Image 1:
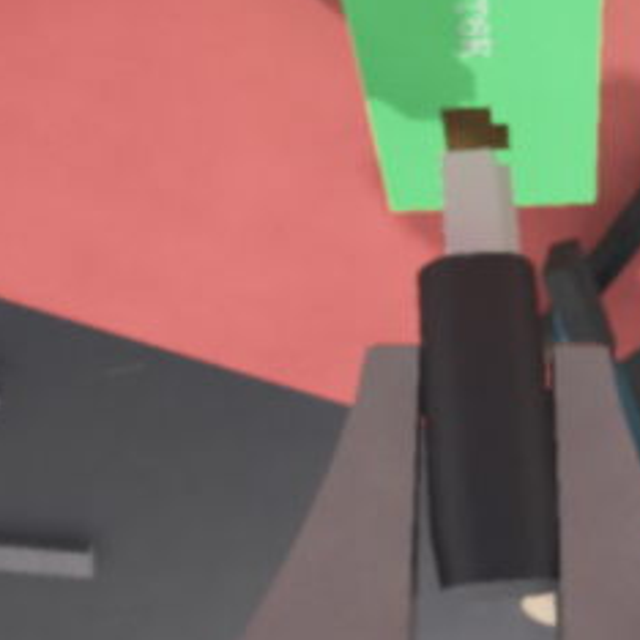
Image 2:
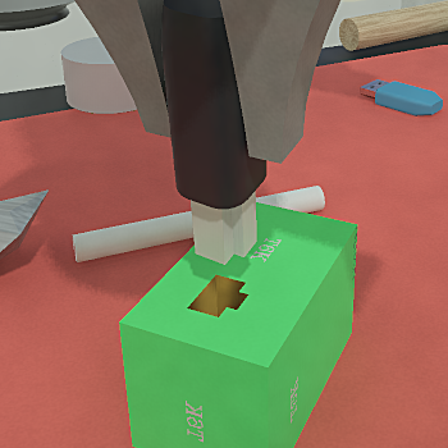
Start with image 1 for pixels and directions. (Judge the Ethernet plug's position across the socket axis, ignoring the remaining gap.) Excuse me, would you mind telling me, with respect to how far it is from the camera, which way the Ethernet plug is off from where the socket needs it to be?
Too near the camera
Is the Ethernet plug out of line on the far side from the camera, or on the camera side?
On the camera side, 3.9 mm.
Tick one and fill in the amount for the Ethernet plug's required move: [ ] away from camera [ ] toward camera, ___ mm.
Away from camera, 3.9 mm
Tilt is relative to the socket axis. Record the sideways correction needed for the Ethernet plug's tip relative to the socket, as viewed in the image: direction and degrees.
Right, 5°
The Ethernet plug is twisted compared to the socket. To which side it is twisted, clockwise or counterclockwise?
Clockwise
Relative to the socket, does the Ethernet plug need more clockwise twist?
No.
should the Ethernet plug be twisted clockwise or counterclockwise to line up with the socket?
counterclockwise
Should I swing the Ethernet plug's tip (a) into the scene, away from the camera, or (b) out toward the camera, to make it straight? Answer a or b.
a
